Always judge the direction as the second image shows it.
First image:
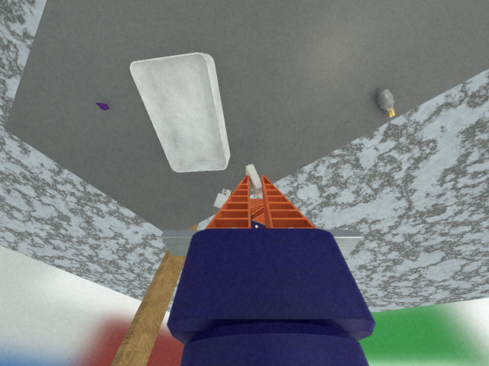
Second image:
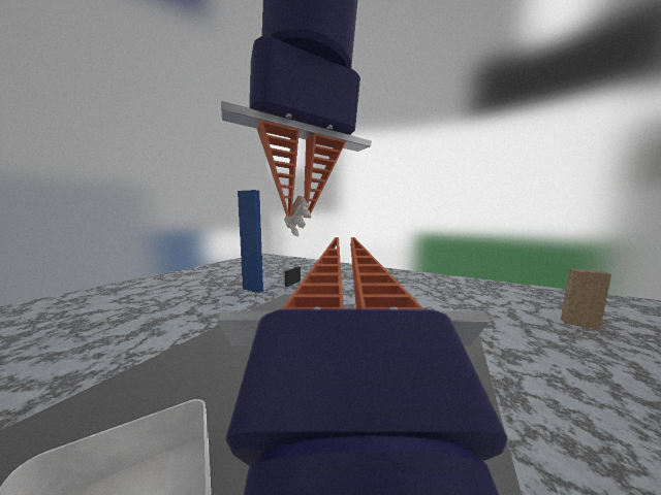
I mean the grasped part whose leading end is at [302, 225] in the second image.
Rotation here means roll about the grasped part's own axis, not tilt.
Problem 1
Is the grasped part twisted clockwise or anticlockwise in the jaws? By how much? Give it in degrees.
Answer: 20° clockwise
